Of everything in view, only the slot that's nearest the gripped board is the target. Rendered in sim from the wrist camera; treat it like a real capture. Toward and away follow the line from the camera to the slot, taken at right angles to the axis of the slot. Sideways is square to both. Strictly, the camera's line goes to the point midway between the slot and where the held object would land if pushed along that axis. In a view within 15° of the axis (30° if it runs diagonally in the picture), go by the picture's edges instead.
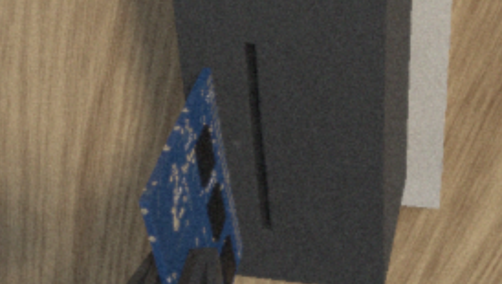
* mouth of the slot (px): [257, 145]
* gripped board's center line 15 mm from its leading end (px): [208, 208]
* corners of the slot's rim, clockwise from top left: [243, 44], [253, 45], [270, 231], [261, 230]
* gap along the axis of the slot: 0.34 cm
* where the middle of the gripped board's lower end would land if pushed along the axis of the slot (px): [228, 155]
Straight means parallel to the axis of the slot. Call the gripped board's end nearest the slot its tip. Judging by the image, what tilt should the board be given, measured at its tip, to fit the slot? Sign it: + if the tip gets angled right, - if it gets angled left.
5°
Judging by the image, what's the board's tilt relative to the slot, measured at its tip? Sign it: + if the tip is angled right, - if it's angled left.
-5°
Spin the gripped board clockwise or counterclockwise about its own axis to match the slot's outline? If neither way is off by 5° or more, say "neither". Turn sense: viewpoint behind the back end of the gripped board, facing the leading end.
neither
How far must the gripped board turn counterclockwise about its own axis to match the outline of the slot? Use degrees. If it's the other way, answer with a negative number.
-3
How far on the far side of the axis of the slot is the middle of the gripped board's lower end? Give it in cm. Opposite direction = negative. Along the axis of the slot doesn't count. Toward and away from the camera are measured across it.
0.64
